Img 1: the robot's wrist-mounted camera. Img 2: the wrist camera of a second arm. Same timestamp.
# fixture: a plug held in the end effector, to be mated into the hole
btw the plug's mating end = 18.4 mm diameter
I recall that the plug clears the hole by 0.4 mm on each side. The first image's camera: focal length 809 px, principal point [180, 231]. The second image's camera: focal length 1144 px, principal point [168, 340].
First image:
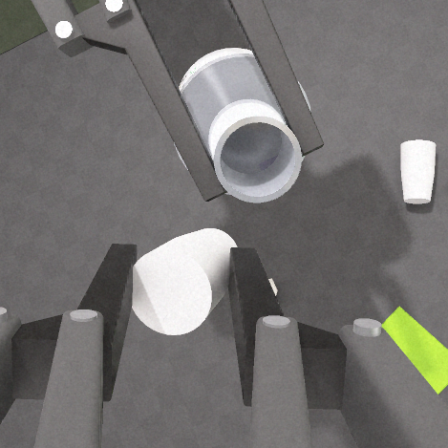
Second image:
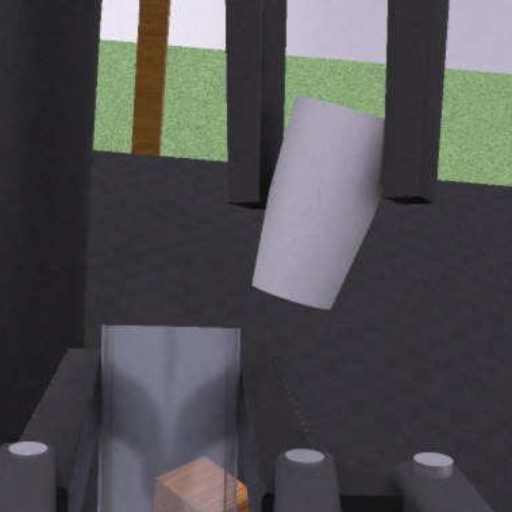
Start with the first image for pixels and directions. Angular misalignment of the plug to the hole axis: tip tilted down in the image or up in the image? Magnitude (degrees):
1° down
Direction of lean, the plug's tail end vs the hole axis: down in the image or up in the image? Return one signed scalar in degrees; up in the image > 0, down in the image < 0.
1
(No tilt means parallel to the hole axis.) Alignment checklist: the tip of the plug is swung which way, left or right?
right
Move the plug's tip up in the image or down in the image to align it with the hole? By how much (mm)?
23.7 mm up
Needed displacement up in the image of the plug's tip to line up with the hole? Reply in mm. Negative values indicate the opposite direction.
23.7
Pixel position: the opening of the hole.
[257, 159]
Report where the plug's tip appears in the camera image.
[212, 255]
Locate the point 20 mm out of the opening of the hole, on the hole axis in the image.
[264, 174]
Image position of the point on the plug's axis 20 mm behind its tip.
[187, 276]
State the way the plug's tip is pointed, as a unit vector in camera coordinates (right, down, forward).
[0.32, -0.21, 0.92]
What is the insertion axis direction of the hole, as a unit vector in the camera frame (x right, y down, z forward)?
[0.02, -0.25, 0.97]
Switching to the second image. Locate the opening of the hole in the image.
[171, 326]
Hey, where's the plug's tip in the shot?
[291, 296]
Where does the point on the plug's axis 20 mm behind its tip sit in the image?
[326, 186]
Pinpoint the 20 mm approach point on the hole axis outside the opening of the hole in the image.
[174, 202]
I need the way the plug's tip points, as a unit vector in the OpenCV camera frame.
[-0.29, 0.94, 0.16]
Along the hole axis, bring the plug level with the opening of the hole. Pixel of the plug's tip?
[290, 330]
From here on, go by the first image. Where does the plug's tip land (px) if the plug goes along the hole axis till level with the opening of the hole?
[211, 249]
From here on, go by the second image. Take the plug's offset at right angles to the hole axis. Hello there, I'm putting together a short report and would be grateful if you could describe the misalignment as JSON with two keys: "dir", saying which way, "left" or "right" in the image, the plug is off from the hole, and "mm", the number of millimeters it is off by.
{"dir": "right", "mm": 20.0}
